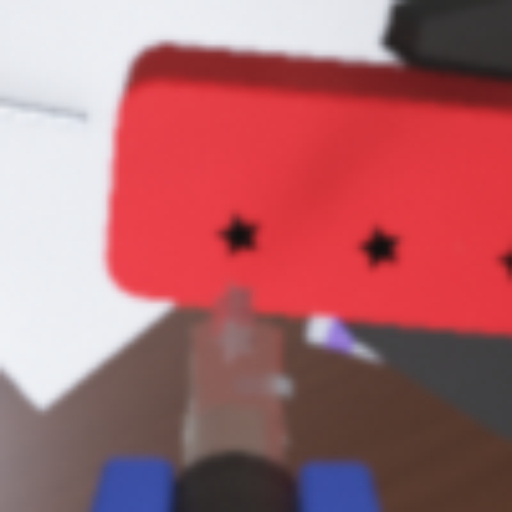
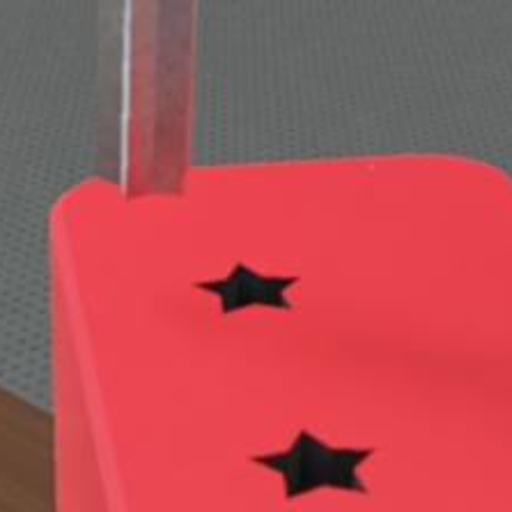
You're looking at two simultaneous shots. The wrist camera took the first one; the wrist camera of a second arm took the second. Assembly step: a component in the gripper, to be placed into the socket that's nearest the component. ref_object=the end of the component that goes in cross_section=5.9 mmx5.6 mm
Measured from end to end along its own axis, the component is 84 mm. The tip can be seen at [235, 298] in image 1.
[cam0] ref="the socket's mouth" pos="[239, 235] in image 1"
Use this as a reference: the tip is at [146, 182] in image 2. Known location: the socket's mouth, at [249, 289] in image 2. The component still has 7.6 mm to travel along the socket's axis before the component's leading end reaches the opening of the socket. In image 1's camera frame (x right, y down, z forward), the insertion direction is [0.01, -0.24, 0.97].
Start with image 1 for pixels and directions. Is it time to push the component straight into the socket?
No. Twist the component 4° clockwise, as seen from its tail end. Move the component 1 mm right and 7 mm toward the camera. Then push it straight in.
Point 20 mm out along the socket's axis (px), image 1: [240, 284]
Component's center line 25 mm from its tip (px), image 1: [235, 366]
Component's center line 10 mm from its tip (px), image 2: [151, 16]
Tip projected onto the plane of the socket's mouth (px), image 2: [144, 295]
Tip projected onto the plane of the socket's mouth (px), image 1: [235, 279]

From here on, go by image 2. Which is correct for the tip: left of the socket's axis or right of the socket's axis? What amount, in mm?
7 mm left

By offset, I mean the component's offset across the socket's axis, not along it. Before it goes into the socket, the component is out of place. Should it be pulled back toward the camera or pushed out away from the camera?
Pushed out

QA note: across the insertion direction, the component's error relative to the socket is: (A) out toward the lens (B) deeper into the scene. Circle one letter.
A
